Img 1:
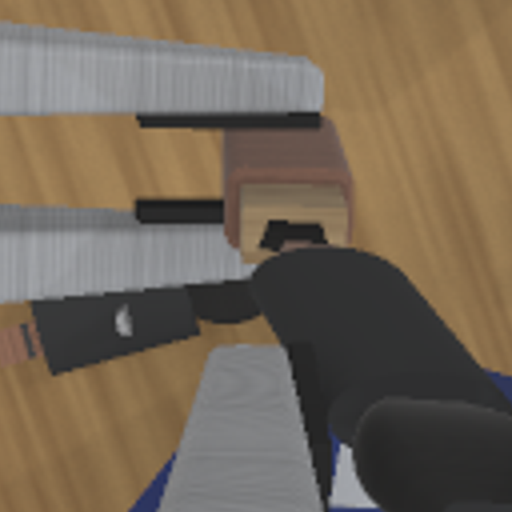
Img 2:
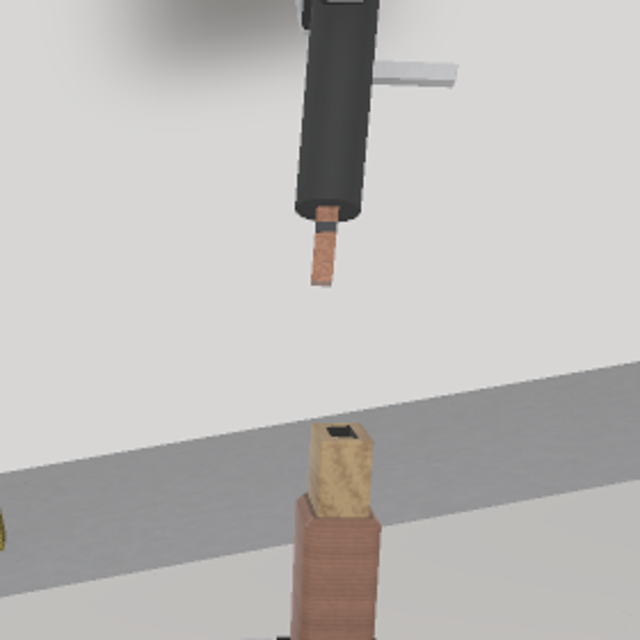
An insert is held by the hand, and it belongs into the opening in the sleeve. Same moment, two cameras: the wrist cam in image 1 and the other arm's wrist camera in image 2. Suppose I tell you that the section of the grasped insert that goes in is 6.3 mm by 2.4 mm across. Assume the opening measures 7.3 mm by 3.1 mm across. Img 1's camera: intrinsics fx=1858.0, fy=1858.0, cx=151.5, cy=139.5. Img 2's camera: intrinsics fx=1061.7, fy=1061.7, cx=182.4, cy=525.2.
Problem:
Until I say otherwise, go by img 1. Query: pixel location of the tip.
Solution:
(307, 254)
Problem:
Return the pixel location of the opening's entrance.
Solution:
(294, 236)
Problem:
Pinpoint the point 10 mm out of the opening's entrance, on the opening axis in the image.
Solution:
(299, 265)
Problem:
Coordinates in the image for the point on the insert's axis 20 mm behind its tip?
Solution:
(368, 341)
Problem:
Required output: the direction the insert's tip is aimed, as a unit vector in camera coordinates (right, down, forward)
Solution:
[-0.16, -0.28, 0.94]
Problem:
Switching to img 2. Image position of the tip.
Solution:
(321, 283)
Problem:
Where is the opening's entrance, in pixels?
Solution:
(341, 431)
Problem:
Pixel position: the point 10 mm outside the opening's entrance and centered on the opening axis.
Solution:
(345, 346)
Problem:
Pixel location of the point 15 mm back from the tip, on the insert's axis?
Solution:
(333, 146)
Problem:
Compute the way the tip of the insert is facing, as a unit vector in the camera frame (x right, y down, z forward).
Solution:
[-0.07, 0.99, 0.11]
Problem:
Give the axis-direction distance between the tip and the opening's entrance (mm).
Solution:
17.0 mm
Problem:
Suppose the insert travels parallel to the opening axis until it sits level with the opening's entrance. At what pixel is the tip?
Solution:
(314, 431)
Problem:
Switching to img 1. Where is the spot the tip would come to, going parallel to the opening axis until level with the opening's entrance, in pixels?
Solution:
(297, 206)
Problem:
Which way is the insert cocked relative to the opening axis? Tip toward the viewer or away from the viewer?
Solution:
Toward
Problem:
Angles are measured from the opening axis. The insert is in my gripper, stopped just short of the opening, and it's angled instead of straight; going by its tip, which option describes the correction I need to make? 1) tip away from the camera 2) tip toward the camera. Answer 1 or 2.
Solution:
1
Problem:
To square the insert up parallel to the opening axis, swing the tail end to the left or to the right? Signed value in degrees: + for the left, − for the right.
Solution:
10
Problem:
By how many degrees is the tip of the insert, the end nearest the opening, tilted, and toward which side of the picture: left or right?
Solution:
10° to the left
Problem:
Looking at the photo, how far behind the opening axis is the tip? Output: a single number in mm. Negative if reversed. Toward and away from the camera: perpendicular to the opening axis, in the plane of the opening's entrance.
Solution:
-3.0
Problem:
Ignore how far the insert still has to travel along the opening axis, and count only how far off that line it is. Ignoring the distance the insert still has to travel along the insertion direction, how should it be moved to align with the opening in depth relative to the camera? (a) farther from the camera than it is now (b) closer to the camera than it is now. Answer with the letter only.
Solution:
a
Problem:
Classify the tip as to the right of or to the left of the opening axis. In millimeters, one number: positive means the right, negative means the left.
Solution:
0.9
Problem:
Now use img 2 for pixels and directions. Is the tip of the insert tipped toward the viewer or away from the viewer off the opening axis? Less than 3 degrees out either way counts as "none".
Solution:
Toward
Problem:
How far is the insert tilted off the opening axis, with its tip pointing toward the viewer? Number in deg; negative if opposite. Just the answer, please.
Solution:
11
